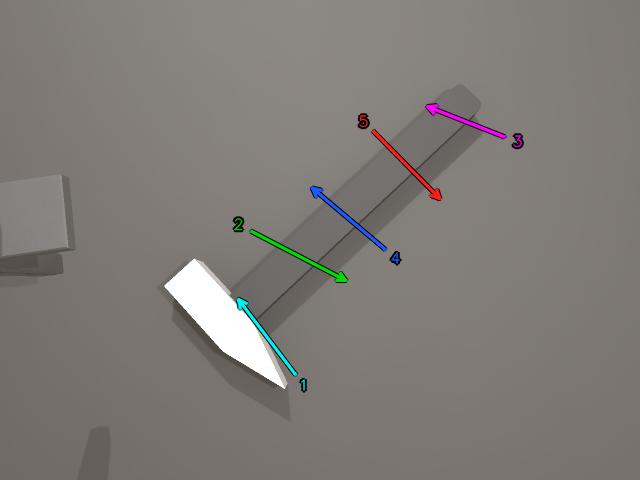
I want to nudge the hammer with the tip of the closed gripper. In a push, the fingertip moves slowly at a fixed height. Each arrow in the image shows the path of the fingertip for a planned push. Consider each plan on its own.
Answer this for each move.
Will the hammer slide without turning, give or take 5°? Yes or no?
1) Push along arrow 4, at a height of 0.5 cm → No
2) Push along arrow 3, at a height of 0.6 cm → No
